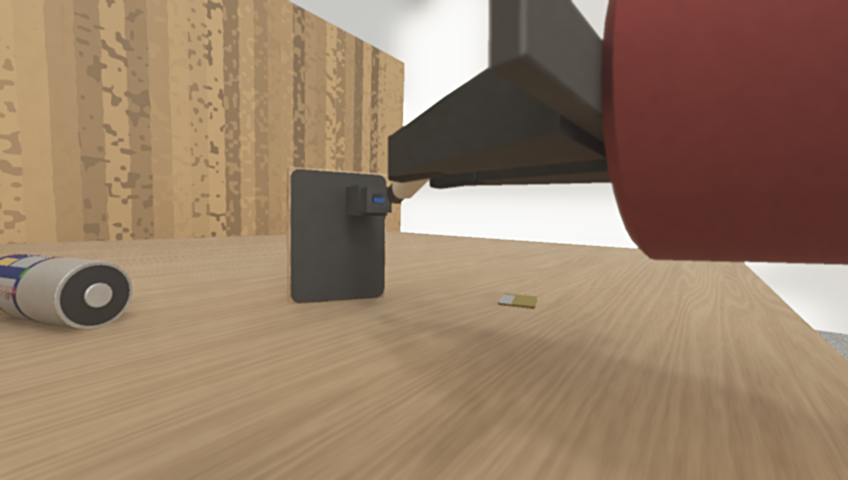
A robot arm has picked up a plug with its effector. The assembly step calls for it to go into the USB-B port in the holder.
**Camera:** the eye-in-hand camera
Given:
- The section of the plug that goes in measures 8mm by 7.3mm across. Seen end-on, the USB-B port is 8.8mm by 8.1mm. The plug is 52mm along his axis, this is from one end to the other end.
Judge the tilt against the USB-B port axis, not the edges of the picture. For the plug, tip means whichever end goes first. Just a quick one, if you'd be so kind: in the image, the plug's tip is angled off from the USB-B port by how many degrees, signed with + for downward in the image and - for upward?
+21°
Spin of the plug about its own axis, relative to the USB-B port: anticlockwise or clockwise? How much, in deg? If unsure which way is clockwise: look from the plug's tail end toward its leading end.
Clockwise, 2°
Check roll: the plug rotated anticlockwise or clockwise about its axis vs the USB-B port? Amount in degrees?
Clockwise, 2°
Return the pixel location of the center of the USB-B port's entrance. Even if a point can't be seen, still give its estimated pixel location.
(379, 200)
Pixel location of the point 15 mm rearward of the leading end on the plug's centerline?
(405, 184)
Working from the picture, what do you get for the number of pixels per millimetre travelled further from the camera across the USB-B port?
1.7
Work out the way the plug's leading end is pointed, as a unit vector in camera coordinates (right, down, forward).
[-0.41, 0.27, 0.87]
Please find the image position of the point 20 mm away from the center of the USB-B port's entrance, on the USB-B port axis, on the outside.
(391, 199)
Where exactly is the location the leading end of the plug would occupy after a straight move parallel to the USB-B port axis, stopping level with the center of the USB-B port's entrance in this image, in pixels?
(379, 198)
